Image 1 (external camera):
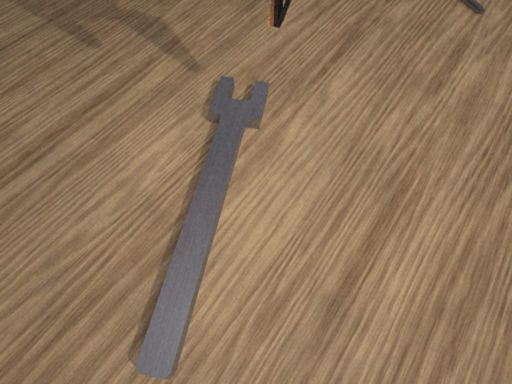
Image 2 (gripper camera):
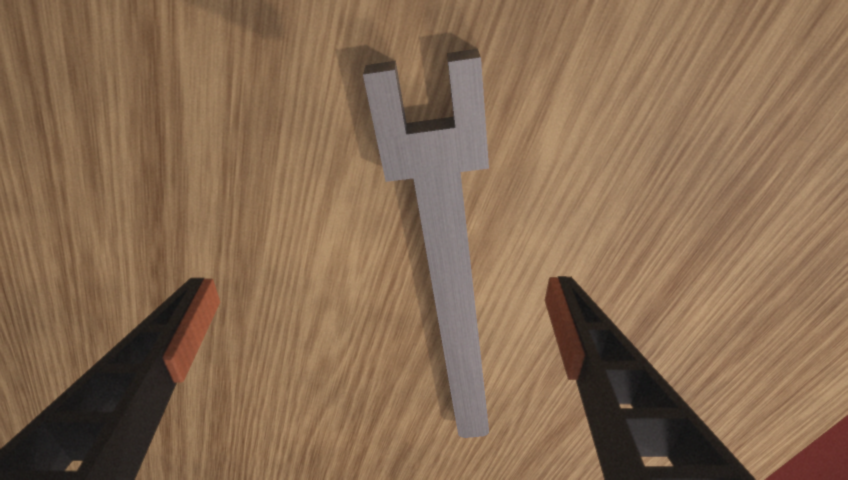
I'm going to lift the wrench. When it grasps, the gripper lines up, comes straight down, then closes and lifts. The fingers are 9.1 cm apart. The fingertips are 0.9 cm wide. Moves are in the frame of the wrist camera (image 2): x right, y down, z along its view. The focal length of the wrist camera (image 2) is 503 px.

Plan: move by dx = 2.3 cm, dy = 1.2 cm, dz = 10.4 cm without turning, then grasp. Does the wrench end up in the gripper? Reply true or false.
false

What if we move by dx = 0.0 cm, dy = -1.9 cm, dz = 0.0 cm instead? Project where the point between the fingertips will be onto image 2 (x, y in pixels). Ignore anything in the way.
(382, 220)

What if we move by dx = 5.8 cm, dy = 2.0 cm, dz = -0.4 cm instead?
(598, 367)
